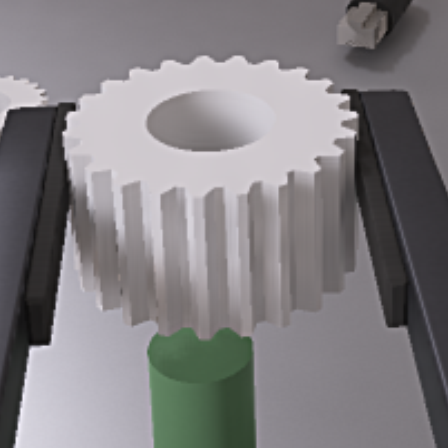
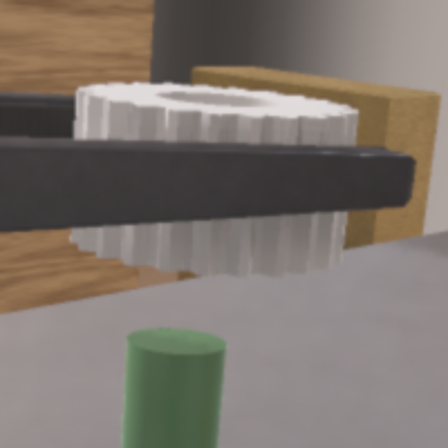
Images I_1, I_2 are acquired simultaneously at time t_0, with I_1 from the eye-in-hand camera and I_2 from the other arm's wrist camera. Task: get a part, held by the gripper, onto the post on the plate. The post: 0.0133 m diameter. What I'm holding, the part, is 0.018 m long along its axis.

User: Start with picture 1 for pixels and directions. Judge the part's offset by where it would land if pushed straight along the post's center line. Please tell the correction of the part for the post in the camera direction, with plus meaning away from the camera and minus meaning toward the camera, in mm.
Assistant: -1.9 mm

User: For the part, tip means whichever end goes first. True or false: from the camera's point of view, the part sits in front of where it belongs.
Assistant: False
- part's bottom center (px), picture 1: (216, 251)
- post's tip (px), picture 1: (200, 348)
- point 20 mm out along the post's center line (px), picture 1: (193, 211)
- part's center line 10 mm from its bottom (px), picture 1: (213, 181)
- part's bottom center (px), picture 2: (206, 247)
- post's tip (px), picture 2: (176, 340)
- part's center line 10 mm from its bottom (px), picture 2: (212, 168)
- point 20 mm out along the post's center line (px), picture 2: (187, 188)
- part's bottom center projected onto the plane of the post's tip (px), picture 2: (199, 344)
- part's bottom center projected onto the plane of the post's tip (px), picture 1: (220, 337)
